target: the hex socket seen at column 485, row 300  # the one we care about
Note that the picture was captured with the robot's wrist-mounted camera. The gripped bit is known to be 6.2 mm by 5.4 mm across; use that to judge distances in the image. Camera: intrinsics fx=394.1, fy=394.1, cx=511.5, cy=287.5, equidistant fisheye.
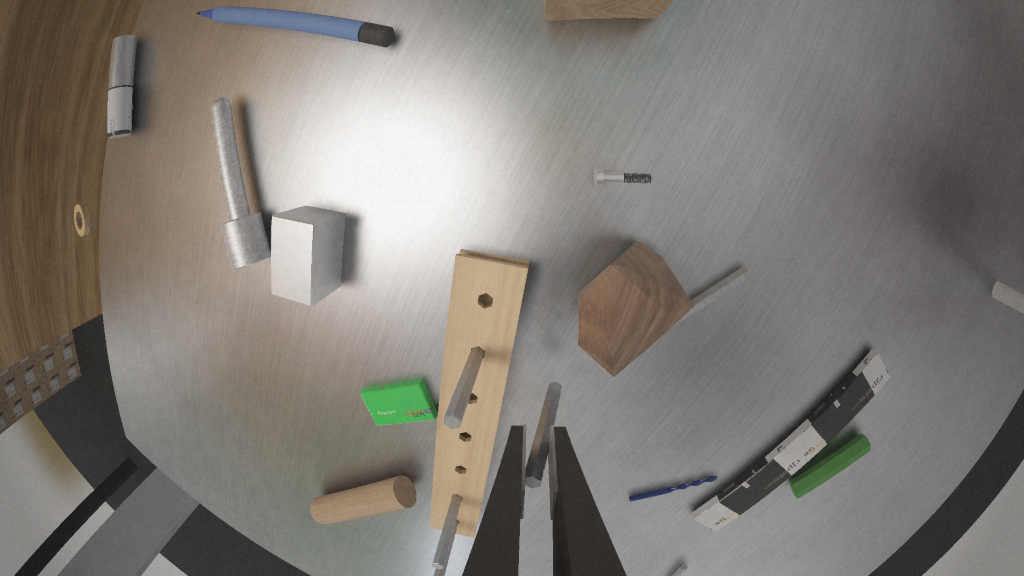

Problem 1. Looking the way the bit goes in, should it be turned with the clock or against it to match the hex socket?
With it
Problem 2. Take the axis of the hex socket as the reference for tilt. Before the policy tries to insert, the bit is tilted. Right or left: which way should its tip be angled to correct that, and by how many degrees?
Left, 7 degrees
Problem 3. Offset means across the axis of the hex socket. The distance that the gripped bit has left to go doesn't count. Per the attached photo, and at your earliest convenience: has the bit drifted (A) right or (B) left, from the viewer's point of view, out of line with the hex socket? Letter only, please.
A
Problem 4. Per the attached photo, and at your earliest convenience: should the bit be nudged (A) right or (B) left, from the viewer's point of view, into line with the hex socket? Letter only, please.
B
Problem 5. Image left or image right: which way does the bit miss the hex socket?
Image right
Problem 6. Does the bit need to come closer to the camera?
Yes.
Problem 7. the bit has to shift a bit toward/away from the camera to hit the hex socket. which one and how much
toward, 30 mm
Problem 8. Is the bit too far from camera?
Yes
